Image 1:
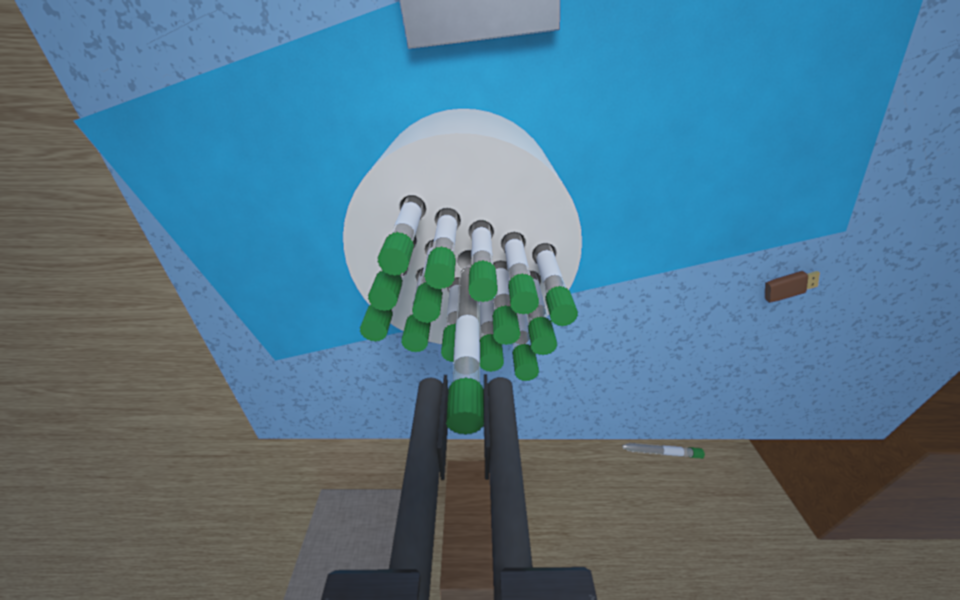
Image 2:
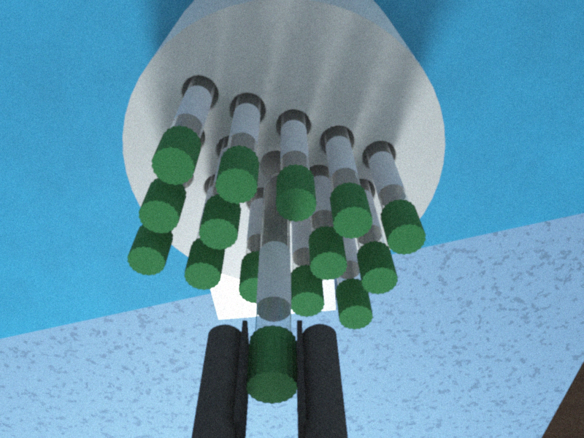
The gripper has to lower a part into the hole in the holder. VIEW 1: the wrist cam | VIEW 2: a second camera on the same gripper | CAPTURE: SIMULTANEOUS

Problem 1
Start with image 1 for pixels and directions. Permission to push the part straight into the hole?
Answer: Yes. It's lined up and straight, so push it straight in.

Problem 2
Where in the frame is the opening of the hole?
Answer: [469, 261]

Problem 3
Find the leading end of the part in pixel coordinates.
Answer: [469, 266]

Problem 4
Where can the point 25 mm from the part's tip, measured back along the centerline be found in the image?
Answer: [468, 293]

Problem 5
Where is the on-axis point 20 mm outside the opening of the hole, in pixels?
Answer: [468, 281]

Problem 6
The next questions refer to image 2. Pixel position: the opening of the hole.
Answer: [277, 165]

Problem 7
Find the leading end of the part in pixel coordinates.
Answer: [276, 175]

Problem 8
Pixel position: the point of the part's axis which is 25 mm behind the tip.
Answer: [275, 212]

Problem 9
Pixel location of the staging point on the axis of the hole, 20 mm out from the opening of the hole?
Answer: [276, 193]

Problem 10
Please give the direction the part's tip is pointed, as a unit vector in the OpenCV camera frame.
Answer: [-0.01, -0.58, 0.82]

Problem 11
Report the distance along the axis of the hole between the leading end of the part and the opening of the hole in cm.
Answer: 0.66 cm

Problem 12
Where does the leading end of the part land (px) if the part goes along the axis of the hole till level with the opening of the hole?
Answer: [277, 167]

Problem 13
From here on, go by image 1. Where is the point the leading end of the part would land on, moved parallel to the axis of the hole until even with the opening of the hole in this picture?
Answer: [469, 260]
